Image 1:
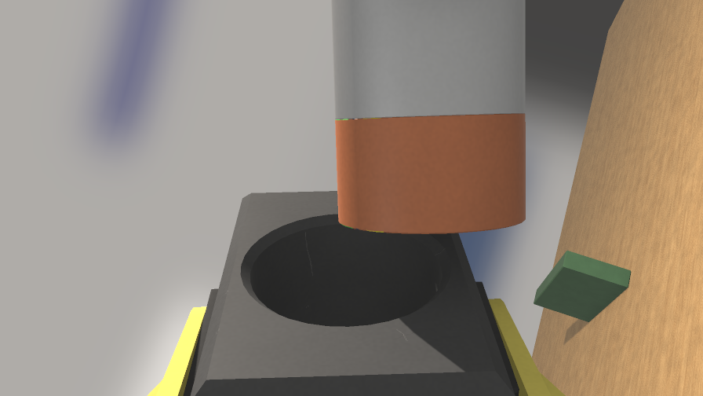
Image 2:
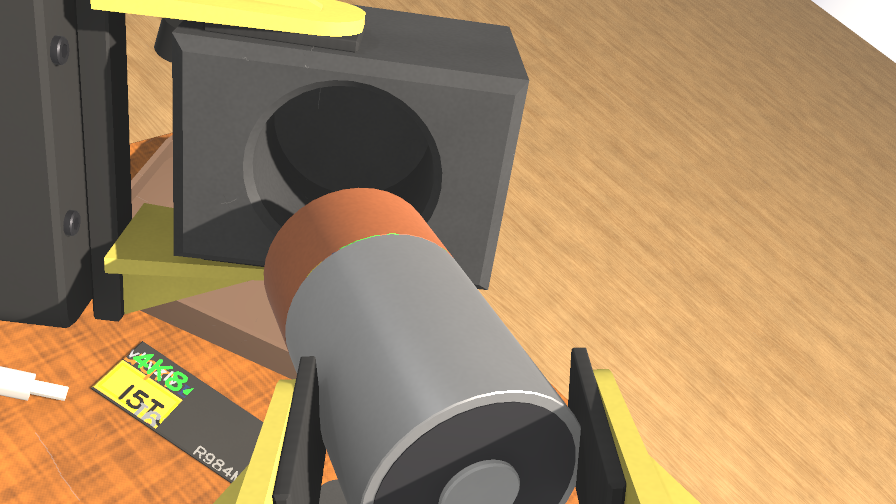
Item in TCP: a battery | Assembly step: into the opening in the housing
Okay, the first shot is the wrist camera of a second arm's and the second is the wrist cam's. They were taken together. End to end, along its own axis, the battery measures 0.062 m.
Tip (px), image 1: (430, 220)
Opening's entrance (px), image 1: (345, 262)
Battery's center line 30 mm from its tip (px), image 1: (427, 49)
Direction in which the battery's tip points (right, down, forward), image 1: [0.03, 0.99, 0.11]
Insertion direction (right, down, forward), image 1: [0.01, 0.90, 0.44]
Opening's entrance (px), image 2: (343, 176)
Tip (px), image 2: (350, 265)
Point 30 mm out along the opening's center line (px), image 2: (328, 253)
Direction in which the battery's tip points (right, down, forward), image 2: [-0.37, -0.48, 0.79]
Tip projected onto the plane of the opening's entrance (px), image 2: (352, 249)
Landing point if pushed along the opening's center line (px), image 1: (429, 250)
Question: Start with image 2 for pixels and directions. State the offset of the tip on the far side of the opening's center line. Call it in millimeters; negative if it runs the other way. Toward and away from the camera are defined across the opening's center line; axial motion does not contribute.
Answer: 15.2
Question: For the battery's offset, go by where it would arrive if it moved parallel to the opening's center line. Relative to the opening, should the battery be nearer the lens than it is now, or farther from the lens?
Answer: Nearer
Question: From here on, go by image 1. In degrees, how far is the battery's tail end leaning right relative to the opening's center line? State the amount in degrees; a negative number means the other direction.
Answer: -2
